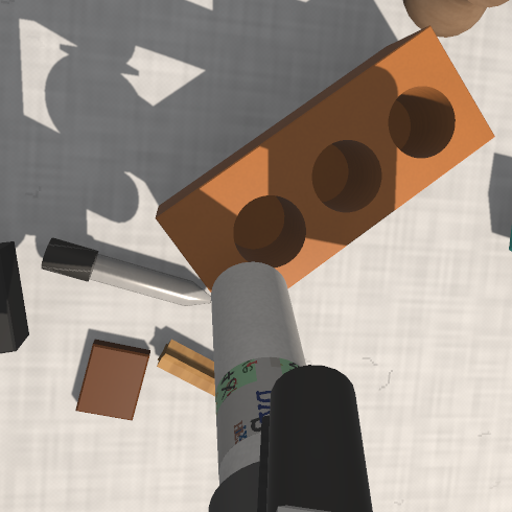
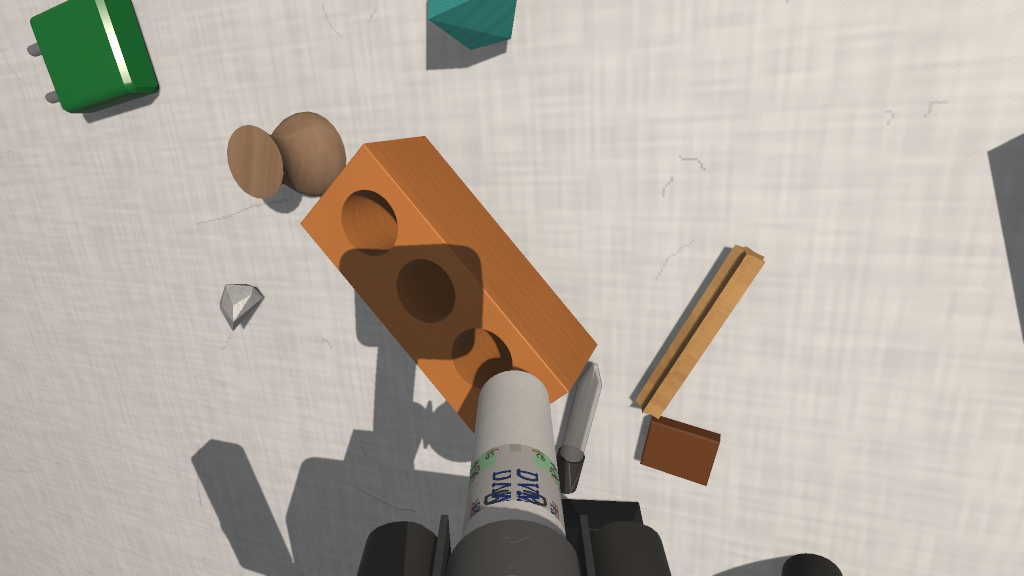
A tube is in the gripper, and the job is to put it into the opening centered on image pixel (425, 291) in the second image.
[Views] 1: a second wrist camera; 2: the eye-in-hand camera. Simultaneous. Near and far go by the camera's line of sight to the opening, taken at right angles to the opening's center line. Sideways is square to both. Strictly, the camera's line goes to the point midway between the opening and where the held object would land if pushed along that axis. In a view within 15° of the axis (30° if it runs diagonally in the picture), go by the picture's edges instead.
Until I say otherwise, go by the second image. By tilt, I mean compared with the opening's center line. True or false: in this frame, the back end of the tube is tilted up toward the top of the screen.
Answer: False
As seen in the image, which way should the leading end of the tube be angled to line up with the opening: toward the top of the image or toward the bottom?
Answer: bottom
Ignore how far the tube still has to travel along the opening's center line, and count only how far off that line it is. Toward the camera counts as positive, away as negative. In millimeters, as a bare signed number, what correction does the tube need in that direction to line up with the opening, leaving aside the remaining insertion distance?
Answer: -5.6
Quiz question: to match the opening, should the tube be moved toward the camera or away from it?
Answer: Away from it
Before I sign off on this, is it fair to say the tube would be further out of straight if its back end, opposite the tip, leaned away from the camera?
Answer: No
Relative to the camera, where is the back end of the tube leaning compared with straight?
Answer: Toward the camera
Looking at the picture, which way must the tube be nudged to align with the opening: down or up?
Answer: Up
